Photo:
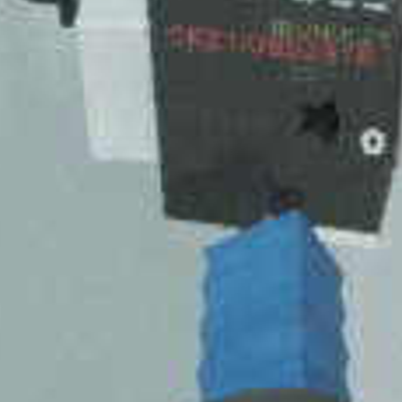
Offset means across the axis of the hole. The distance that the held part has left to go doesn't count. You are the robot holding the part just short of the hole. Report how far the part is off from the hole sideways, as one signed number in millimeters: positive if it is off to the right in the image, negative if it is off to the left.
-2.8 mm
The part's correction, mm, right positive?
2.8 mm
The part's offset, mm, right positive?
-2.8 mm
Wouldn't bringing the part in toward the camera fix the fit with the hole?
No
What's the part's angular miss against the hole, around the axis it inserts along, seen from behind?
27.9 degrees counterclockwise
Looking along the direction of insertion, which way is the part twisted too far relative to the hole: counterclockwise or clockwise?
counterclockwise
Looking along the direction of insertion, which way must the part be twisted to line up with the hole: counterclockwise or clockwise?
clockwise
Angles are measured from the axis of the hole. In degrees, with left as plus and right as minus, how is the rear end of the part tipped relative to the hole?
-12.1°
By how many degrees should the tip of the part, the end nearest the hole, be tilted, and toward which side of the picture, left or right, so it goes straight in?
12.1° to the right
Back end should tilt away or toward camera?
away
